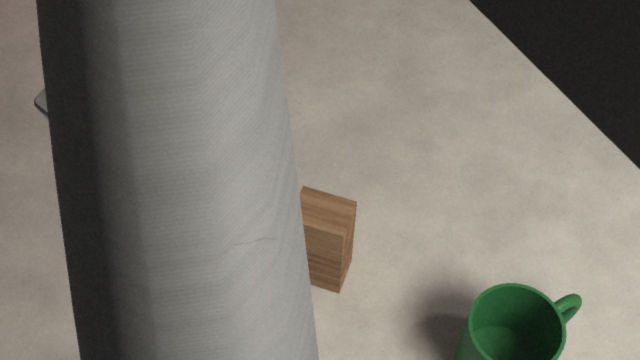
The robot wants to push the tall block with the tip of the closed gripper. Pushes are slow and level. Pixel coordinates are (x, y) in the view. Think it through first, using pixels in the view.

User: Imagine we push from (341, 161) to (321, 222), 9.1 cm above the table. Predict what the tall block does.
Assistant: Center of mass: (321, 241)
The push is 9.1 cm up, and the edge of the base is 1.7 cm past the center of mass.
Tipping takes table friction over about 0.2, and most tables have more.
Answer: It starts to tip over.
